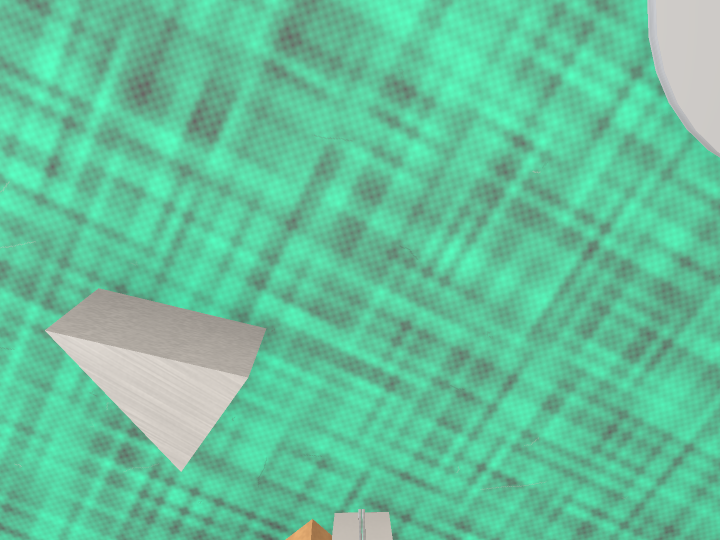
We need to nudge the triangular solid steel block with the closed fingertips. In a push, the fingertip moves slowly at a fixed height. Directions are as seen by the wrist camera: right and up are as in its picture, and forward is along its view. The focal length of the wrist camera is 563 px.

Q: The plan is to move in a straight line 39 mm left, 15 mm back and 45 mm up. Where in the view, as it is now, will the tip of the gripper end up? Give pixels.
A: [201, 372]

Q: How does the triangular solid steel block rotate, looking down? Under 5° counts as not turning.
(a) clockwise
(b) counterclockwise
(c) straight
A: b
